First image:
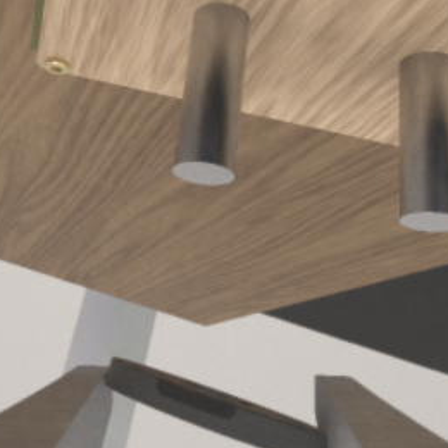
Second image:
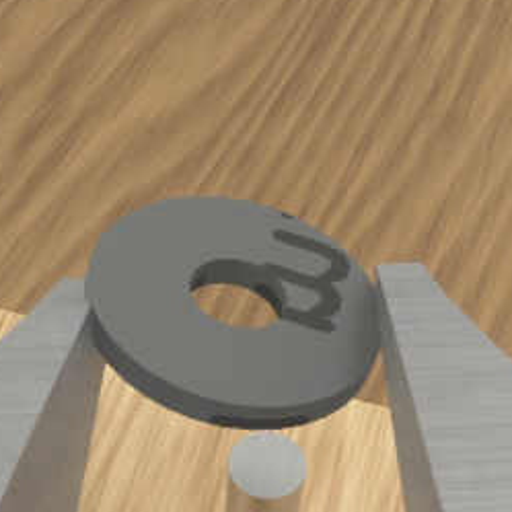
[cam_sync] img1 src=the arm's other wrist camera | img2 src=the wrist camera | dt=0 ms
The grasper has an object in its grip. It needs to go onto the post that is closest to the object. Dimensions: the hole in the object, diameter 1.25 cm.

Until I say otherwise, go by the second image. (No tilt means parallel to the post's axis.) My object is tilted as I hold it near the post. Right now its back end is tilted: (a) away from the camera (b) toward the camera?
a
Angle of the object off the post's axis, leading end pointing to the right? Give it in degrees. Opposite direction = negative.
-9.4
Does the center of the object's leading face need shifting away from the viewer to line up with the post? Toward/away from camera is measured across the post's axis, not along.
Yes
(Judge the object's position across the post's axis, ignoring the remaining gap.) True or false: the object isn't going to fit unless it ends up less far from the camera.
False
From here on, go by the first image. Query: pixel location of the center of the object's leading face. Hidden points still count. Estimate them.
[219, 394]
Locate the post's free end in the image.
[203, 173]
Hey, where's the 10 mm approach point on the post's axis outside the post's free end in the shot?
[197, 223]
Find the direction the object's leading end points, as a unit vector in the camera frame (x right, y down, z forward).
[0.31, -0.90, 0.29]
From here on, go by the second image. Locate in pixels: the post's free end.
[267, 464]
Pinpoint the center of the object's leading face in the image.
[231, 317]
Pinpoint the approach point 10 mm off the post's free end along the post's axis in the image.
[271, 427]
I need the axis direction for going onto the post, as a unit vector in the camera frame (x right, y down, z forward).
[-0.06, 0.66, 0.75]
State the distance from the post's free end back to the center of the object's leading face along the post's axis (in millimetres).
39.5 mm
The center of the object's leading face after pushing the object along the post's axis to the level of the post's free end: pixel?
[220, 483]
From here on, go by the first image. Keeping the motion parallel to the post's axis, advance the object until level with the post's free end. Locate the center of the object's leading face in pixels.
[240, 171]
